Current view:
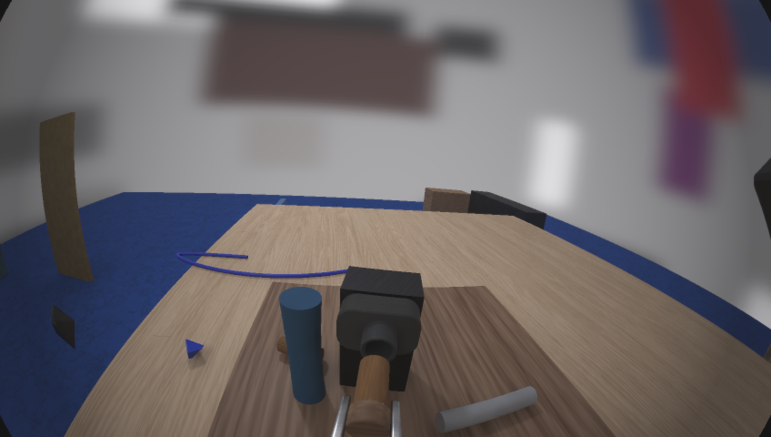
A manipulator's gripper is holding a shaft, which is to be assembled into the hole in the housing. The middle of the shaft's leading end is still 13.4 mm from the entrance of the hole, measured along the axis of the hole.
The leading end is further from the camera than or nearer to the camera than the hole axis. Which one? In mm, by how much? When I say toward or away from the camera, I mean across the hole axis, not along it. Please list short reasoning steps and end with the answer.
Leading end at [374, 365], hole at [378, 352]
Gap along the axis ≈ 13.4 mm
Pushed straight in, it lands at [376, 349]
Its miss has a component of 2.6 px nearer to the camera
Scale that way ≈ 1.21 px/mm
Offset = 2.6 / 1.21 = 2.1 mm
Final answer: 2.1 mm nearer

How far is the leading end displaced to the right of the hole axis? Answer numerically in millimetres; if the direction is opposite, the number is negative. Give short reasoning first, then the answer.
Leading end at [374, 365], hole at [378, 352]
Gap along the axis ≈ 13.4 mm
Pushed straight in, it lands at [376, 349]
Its miss has a component of 2.1 px to the left
Scale that way ≈ 1.72 px/mm
Offset = 2.1 / 1.72 = 1.2 mm
Final answer: -1.2

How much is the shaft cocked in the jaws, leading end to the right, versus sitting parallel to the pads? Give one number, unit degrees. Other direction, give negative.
0
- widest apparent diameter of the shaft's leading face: 30 px
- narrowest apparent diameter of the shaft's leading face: 20 px
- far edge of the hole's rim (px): [377, 361]
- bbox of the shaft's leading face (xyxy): [359, 355, 389, 374]
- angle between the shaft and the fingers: 0 degrees
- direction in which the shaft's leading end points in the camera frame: [0.04, -0.26, 0.97]
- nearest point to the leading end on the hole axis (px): [376, 368]
